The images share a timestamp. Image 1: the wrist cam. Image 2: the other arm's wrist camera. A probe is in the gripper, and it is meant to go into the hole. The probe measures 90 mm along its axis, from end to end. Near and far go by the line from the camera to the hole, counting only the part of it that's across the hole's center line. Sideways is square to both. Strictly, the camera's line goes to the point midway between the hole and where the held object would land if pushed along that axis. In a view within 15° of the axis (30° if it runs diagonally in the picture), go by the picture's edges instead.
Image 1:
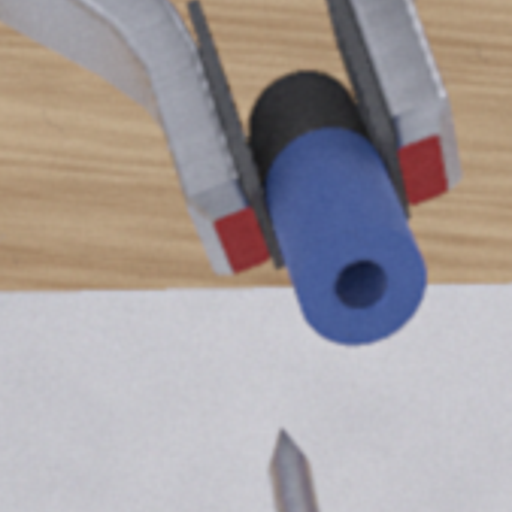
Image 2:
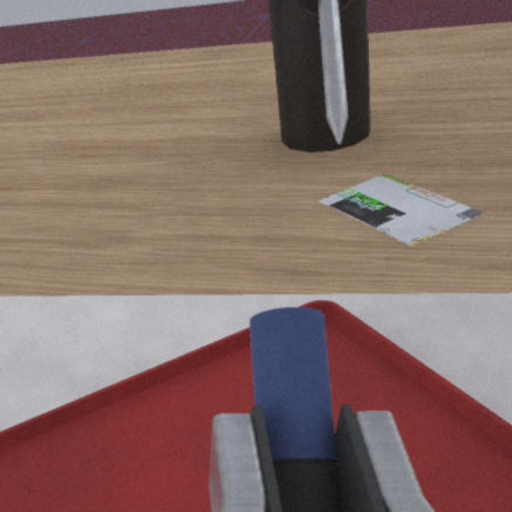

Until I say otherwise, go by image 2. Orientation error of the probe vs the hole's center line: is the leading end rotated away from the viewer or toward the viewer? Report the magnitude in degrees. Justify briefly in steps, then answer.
Leading end at (339,143)
20 mm back along its center line: (332,51)
If it were straight, that would be at (328,42)
The difference has a component of 8.2 px away from the viewer
At about 3.51 px/mm, that's 8.2 / 3.51 = 2.3 mm
Its tail end leans asin(2.3 / 20) = 7° that way, so its leading end points toward the viewer
Final answer: toward, 7 degrees
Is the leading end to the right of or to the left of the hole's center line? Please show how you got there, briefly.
Leading end at (339,143), hole at (286,318)
Gap along the axis ≈ 29.2 mm
Pushed straight in, it lands at (356,306)
Its miss has a component of 70.8 px to the right
Scale that way ≈ 6.36 px/mm
Offset = 70.8 / 6.36 = 11.1 mm
Final answer: right
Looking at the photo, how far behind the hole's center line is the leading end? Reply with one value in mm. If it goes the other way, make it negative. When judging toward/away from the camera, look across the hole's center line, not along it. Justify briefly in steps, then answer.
Image 2: leading end at (339,143), hole at (286,318)
Image 1: leading end at (282,430), hole at (362,287)
Let g be the gap along the axis, d the offset away from image 2's camera, and s the offset to the right in image 2
s ≈ 11.1 mm
In image 2 it looks 28.9 mm out along the axis: 0.95 g - 0.3 d + 0.01 s = 28.9
In image 1 it looks 8.2 mm out along the axis: 0.46 g + 0.85 d - 0.25 s = 8.2
Solving: g = 29.4 mm, d = -3.0 mm
Final answer: -3.0
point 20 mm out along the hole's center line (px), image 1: (399,389)
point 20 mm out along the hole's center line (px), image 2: (278,208)
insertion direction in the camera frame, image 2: [0.02, 0.96, -0.29]
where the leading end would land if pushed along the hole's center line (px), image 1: (240,275)
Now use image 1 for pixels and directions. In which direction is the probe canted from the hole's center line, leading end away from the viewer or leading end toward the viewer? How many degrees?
toward, 6 degrees
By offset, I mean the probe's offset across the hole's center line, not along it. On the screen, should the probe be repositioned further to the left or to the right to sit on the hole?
It should be repositioned further to the right.
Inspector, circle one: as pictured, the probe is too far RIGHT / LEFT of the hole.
Left
